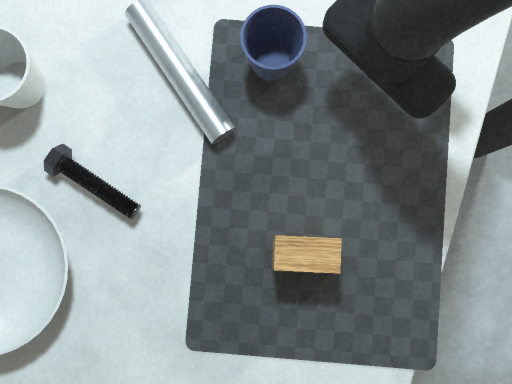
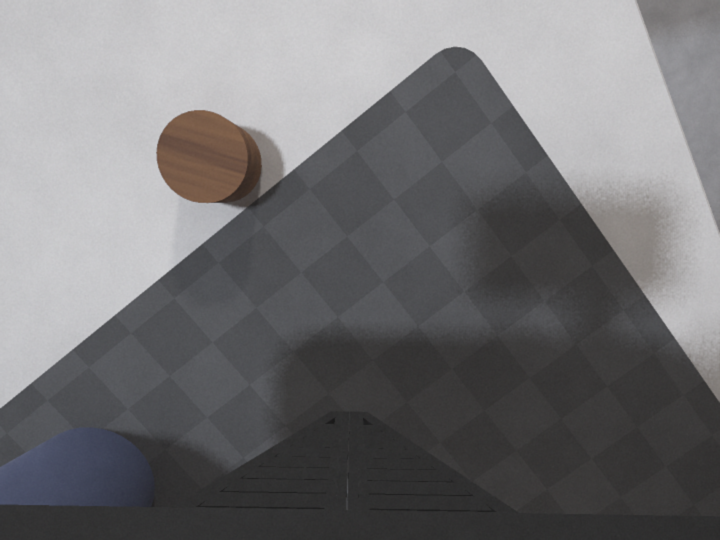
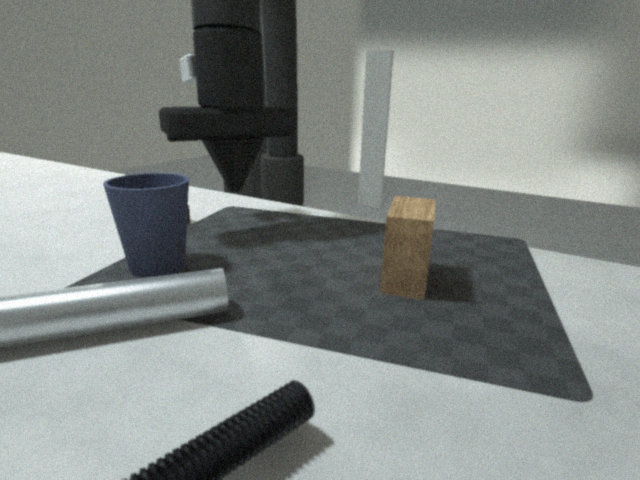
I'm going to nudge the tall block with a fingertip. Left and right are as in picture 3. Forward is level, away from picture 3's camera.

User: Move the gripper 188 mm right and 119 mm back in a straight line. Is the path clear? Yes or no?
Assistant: No
